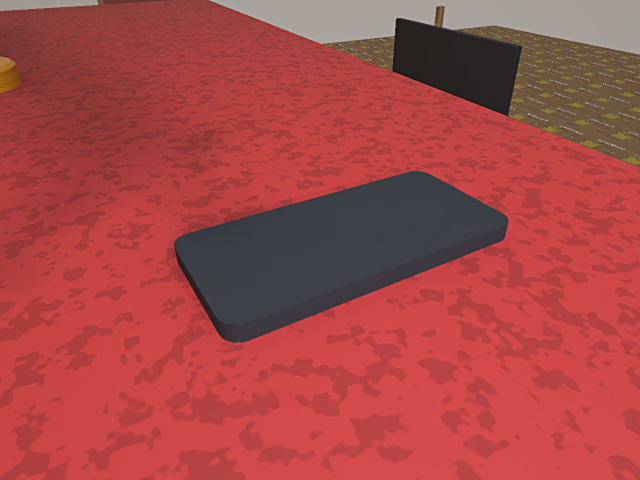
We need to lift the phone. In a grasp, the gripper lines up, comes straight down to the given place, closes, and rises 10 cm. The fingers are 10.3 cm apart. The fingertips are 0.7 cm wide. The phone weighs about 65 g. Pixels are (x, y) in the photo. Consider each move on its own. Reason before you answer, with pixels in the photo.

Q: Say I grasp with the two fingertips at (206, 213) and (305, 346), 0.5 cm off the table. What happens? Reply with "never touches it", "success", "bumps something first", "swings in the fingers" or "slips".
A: Way in: clear.
The fingers overlap it by 0.3 cm from their tips.
Width at the pads: 6.7 cm
Once gripped, the pads press on it head-on.
Weight: about 65 g
Center of mass: (346, 237), 4.9 cm horizontally from the middle of where it's gripped
The pads can hold that.
Answer: success

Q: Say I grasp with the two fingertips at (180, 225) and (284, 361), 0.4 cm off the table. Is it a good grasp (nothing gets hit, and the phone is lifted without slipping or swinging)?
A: Way in: clear.
The fingers overlap it by 0.5 cm from their tips.
Width at the pads: 6.7 cm
Once gripped, the pads press on it head-on.
Weight: about 65 g
Center of mass: (346, 237), 6.0 cm horizontally from the middle of where it's gripped
The pads can hold that.
Answer: Yes.

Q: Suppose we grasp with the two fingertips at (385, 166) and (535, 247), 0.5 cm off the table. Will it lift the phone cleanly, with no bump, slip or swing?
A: Way in: clear.
The fingers overlap it by 0.4 cm from their tips.
Width at the pads: 6.7 cm
Once gripped, the pads press on it head-on.
Weight: about 65 g
Center of mass: (346, 237), 6.3 cm horizontally from the middle of where it's gripped
The pads can hold that.
Answer: Yes.
